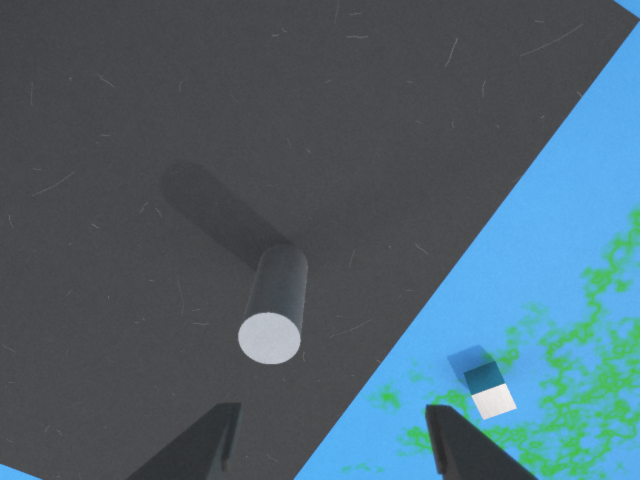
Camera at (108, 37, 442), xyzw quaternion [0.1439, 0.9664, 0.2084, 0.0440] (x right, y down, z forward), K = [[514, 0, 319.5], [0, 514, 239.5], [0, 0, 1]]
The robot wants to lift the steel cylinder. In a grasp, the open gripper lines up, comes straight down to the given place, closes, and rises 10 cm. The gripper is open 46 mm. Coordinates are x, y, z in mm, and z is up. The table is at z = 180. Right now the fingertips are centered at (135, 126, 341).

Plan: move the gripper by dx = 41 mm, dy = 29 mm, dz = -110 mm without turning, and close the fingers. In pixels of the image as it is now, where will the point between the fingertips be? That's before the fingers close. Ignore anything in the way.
(269, 307)

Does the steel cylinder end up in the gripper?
Yes
